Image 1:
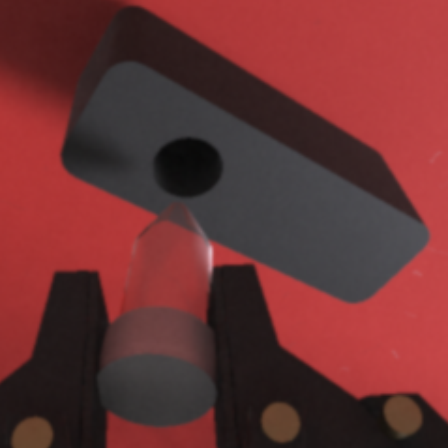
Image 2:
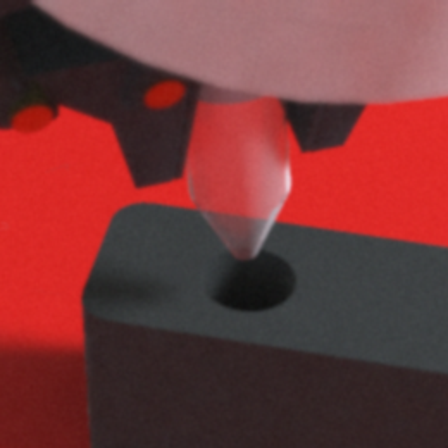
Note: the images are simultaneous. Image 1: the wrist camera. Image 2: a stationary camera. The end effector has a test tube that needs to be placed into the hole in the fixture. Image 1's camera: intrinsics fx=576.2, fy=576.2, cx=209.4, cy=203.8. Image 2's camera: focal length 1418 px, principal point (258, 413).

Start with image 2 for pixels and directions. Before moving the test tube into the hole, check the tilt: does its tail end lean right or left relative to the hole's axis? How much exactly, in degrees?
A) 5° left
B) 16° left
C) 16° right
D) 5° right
A

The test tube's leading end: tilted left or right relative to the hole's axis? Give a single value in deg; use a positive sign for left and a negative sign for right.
-5

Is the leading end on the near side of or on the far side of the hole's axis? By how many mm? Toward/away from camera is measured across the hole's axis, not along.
4 mm to the near side

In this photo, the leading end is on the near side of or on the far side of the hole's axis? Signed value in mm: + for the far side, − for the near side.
-4

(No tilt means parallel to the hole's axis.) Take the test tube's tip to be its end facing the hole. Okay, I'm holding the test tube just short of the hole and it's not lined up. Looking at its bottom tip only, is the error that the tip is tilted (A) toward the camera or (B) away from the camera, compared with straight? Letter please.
B
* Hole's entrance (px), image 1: (187, 168)
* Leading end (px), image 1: (178, 209)
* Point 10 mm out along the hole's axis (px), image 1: (190, 196)
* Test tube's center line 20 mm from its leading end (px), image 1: (169, 282)
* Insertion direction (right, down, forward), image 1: [-0.08, -0.58, 0.81]
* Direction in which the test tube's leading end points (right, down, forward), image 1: [0.03, -0.60, 0.80]
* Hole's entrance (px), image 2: (248, 279)
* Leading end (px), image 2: (244, 251)
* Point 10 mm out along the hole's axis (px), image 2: (251, 227)
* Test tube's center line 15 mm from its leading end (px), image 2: (238, 171)
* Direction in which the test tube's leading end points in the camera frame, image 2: [0.05, 0.63, 0.77]
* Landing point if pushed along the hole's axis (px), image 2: (242, 297)
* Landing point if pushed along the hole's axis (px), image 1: (176, 183)

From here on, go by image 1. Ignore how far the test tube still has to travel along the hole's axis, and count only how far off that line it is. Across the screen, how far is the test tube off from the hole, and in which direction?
3 mm to the left

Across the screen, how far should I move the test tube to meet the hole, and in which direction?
3 mm to the right
